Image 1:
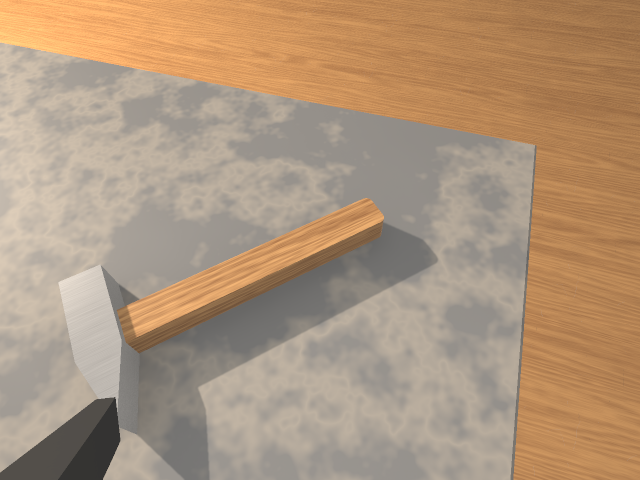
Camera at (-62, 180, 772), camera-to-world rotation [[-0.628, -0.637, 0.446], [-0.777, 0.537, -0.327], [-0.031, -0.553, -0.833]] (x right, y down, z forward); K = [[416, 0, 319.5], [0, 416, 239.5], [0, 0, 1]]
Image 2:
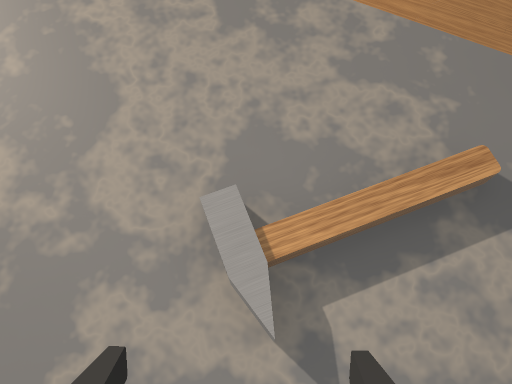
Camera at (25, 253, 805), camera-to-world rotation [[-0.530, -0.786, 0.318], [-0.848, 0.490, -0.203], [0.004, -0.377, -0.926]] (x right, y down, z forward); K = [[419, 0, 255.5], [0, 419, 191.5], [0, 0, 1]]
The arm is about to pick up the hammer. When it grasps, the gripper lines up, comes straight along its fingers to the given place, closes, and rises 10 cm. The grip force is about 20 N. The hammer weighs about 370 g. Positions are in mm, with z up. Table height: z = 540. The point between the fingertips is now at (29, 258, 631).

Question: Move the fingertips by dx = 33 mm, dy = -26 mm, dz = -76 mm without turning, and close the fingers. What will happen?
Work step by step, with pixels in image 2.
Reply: Open fingertips: (178, 284) and (323, 287)
Their height above the table: 15 mm
Way in: clear.
The fingers overlap it by 16 mm from their tips.
Width at the pads: 25 mm
Once gripped, the pads press on it about 15° from head-on.
Weight: about 370 g
Center of mass: (254, 245)
The pads can hold that.
Answer: It's held firmly, and lifts cleanly.

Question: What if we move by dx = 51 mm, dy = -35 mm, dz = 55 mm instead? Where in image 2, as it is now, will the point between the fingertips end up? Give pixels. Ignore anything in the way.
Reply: (243, 154)

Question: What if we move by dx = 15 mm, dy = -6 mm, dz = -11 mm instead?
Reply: (233, 323)
